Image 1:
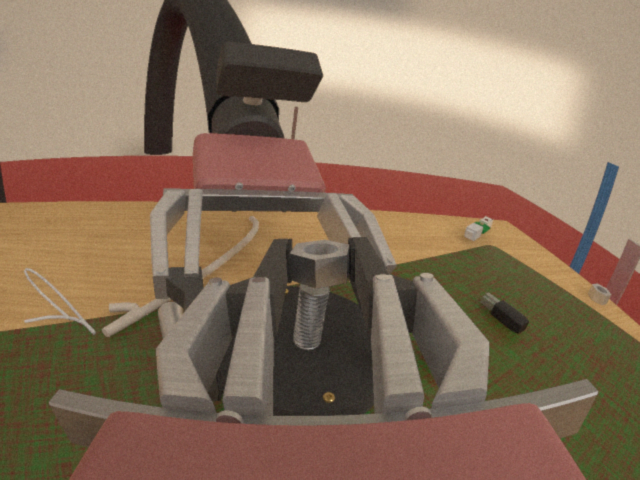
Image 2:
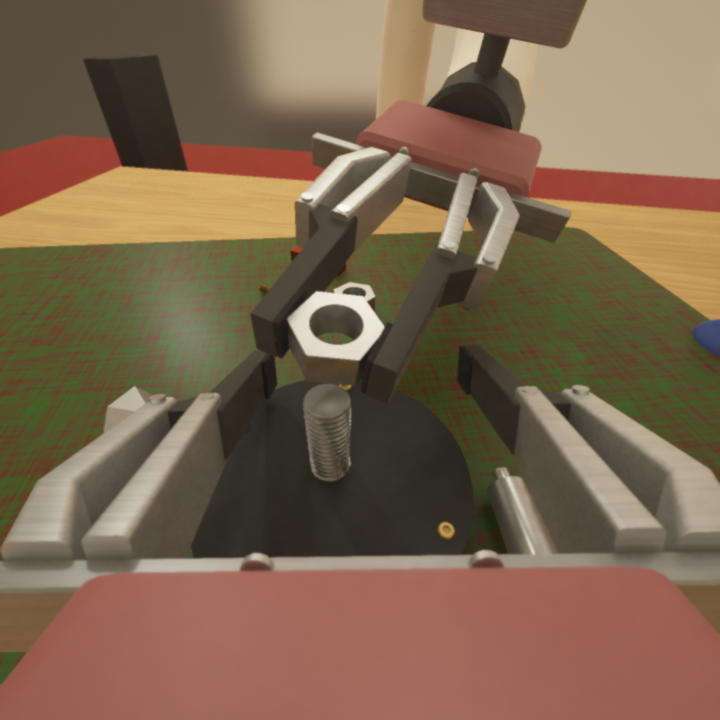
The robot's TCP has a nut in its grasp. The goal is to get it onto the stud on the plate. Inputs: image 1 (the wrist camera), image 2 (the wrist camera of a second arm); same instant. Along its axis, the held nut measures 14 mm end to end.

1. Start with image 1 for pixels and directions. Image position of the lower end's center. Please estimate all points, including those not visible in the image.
[321, 276]
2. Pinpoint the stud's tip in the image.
[314, 286]
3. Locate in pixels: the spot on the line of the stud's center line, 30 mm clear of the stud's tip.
[323, 234]
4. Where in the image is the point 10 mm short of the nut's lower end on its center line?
[320, 256]
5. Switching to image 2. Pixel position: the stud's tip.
[326, 399]
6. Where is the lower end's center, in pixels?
[334, 351]
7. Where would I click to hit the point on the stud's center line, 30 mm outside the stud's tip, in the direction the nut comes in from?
[322, 326]
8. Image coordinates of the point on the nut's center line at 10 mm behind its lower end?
[335, 331]
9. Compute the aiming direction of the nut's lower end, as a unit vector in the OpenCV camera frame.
[-0.10, 0.60, 0.80]
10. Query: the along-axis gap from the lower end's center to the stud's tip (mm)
12.8
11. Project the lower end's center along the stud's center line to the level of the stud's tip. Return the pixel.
[335, 379]
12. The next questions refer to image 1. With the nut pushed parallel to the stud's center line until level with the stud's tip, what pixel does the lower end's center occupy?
[317, 297]
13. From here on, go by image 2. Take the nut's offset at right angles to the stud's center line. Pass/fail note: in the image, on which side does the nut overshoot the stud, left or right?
Right
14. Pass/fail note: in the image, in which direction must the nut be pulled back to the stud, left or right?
Left
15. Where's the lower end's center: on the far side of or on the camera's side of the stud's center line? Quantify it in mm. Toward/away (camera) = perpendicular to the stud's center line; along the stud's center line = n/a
9.2 mm to the far side
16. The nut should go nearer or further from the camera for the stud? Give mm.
Nearer, 9.2 mm.
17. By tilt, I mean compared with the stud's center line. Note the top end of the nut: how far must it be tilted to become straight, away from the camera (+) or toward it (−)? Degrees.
12°
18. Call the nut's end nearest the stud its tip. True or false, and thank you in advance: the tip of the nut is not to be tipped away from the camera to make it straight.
True
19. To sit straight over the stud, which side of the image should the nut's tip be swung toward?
Right
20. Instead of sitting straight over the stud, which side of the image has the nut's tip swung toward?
Left
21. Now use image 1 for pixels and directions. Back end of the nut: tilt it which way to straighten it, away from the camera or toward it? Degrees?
Toward the camera, 8°
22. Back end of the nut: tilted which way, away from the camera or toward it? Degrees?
Away from the camera, 8°
